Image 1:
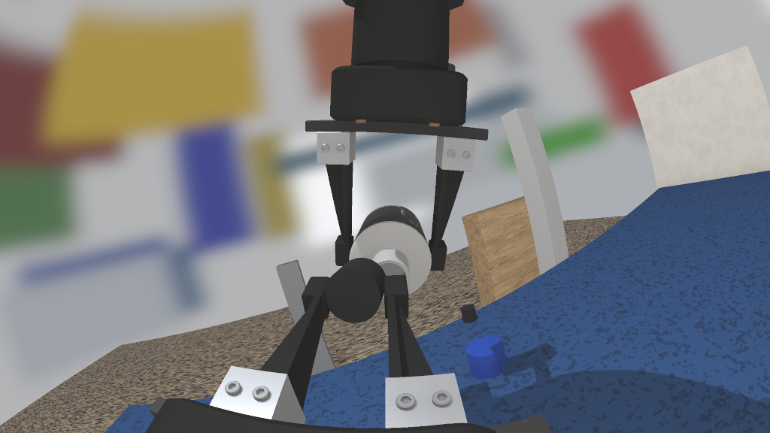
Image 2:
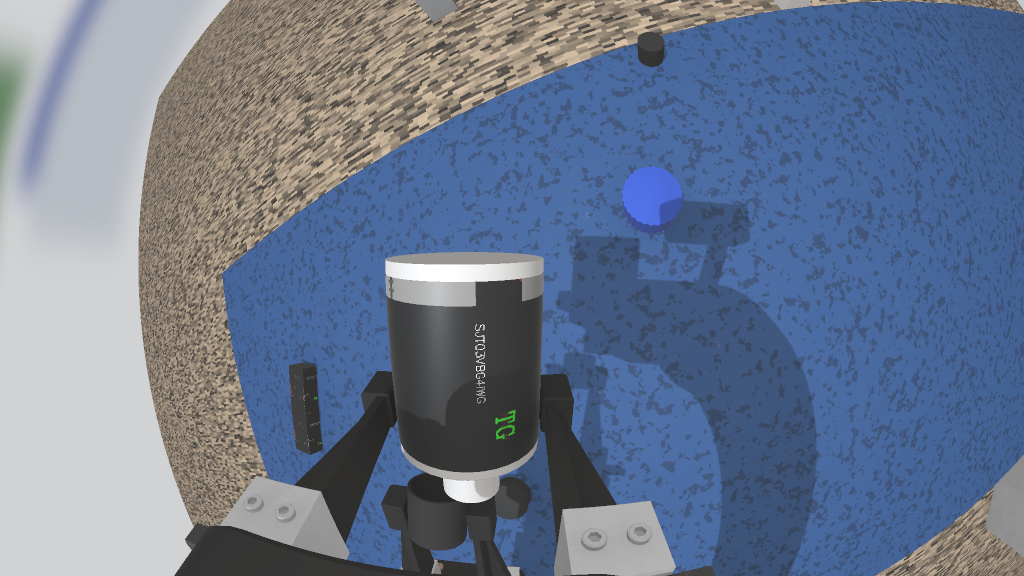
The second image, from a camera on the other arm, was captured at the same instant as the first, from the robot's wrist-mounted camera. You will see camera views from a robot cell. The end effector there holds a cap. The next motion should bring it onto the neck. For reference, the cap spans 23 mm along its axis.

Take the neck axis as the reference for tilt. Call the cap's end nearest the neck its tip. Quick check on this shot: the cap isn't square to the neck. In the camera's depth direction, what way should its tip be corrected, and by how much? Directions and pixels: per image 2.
Toward the camera, 8°

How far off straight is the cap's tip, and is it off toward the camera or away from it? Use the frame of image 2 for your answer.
8°, away from the camera
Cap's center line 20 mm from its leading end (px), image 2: (437, 526)

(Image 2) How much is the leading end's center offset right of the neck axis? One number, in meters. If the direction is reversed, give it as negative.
-0.0122

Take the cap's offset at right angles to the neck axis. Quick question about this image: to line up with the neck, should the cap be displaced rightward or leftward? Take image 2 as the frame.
It should be displaced rightward.
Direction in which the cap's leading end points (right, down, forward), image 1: [0.11, -0.05, 0.99]
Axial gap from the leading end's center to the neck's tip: 0.0021 m
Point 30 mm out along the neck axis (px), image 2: (475, 538)
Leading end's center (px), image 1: (362, 281)

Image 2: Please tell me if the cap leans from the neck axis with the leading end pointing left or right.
Right

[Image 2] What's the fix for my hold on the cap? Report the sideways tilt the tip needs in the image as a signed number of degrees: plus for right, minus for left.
-6°
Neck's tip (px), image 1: (389, 278)
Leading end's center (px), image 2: (438, 486)
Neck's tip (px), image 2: (471, 485)
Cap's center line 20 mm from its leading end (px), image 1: (353, 294)
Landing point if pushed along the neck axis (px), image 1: (363, 279)
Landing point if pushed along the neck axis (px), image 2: (437, 482)
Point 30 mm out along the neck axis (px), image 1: (387, 311)

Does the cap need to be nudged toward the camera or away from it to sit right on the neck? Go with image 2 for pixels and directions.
Toward it

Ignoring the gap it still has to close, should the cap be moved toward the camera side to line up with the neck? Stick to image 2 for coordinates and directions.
Yes

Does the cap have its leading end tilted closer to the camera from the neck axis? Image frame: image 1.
No

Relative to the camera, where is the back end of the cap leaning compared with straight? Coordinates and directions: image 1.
Toward the camera
